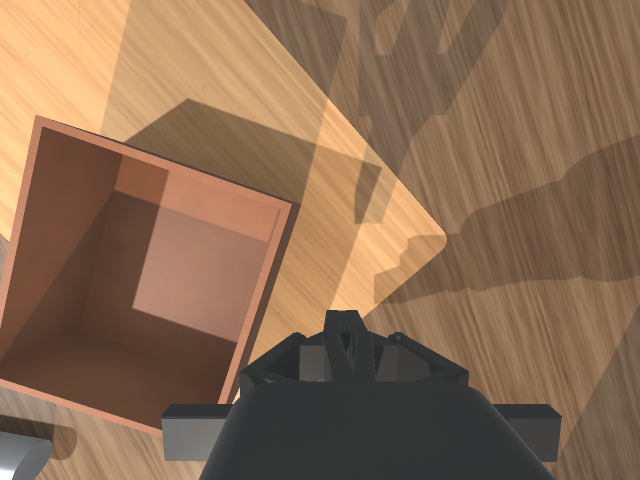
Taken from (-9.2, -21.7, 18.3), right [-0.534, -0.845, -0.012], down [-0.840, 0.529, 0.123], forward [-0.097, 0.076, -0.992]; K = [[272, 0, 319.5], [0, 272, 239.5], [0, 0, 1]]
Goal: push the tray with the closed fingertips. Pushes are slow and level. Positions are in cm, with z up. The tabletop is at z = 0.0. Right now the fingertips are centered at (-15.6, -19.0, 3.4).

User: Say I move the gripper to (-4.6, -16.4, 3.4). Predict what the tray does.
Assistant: It slides, and turns counterclockwise by about 40° (seen from above).
